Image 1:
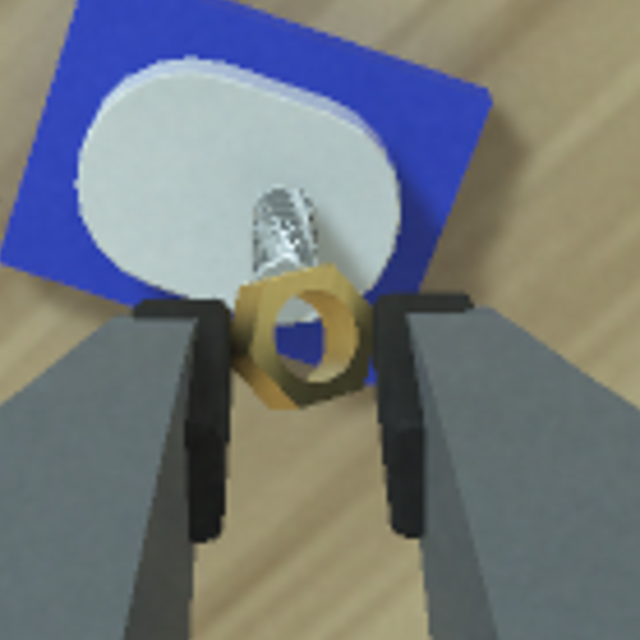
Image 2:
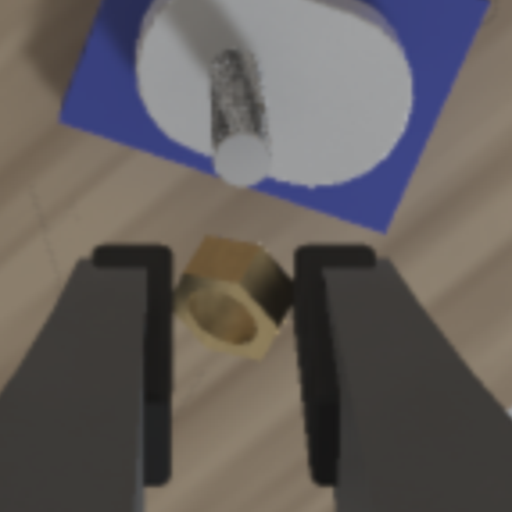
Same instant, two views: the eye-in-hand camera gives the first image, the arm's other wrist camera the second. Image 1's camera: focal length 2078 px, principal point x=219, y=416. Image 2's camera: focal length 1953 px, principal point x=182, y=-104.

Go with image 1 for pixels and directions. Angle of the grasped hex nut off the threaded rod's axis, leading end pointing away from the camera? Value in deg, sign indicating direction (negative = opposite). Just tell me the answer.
23
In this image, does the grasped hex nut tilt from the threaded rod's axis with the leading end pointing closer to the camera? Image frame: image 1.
No
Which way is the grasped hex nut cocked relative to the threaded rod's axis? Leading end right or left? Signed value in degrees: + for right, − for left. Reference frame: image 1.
-26
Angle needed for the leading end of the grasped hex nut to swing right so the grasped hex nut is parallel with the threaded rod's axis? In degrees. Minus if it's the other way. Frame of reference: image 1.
26
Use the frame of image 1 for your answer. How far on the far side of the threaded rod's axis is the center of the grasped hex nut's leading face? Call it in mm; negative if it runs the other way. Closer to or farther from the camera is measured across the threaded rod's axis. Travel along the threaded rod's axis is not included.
-2.7
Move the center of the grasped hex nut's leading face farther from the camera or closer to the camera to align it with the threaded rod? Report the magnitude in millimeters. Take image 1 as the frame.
2.7 mm farther
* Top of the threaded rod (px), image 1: x=284, y=293
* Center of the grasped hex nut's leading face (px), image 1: x=285, y=339
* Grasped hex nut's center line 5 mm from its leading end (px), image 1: x=315, y=335
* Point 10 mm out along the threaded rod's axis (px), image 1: x=284, y=332
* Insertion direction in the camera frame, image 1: [0.03, -0.37, 0.93]
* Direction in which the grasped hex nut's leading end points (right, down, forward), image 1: [-0.40, 0.02, 0.92]
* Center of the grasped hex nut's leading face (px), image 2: x=246, y=276
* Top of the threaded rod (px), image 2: x=242, y=160
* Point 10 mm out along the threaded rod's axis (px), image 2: x=245, y=205
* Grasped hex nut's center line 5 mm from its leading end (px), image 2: x=222, y=316
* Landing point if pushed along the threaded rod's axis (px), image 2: x=240, y=185
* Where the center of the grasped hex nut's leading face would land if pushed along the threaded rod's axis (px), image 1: x=285, y=263
